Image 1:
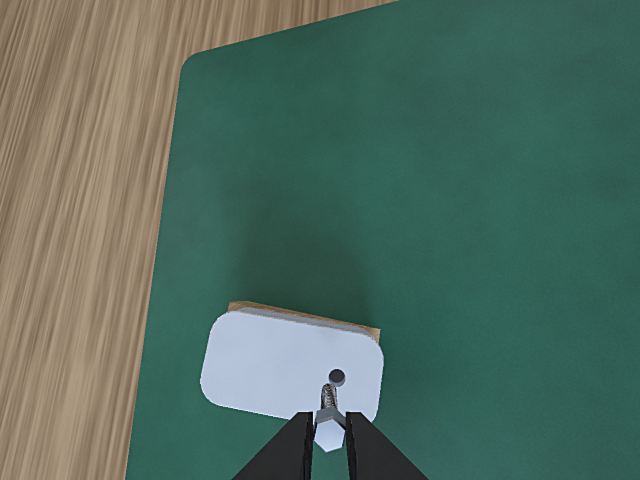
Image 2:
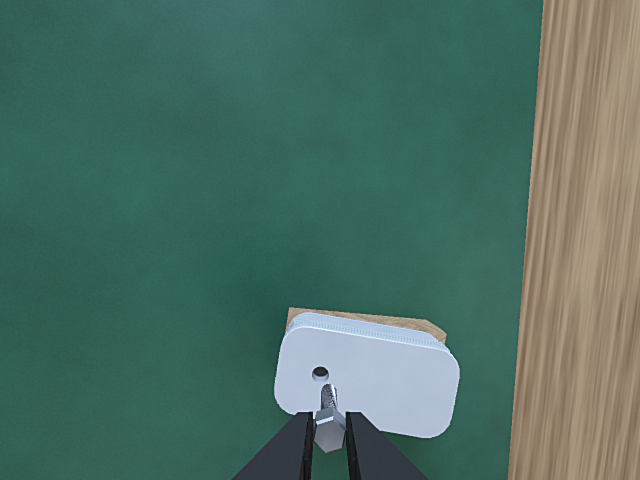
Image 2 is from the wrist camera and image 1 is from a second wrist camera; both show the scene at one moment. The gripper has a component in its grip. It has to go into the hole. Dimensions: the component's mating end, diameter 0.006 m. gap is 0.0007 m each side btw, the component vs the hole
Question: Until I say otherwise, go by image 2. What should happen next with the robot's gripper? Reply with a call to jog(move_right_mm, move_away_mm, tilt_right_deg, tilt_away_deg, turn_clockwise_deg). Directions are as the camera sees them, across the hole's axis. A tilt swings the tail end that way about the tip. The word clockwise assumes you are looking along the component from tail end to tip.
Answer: jog(-3.5, 0.6, 0, 6, 0)
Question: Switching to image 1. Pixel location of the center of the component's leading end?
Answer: (328, 390)
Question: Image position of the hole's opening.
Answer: (337, 378)
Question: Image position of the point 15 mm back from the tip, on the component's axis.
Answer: (329, 412)
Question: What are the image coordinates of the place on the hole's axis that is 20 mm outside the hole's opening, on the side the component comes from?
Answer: (338, 396)
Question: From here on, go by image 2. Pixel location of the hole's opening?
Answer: (320, 374)
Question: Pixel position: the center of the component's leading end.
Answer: (328, 390)
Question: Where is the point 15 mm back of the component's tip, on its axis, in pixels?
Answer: (329, 412)
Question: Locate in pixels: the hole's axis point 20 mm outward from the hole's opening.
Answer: (319, 404)
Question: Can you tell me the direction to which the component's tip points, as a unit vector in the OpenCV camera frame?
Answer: [0.03, 0.06, 1.00]
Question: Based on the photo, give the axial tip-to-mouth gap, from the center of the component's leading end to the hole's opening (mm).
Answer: 12.6
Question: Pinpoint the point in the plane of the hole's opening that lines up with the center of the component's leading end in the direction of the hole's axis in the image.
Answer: (328, 373)
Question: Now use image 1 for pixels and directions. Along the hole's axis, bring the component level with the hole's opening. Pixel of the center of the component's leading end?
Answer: (328, 379)
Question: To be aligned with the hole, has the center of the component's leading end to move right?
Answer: Yes
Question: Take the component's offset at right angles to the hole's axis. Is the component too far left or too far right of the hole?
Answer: left
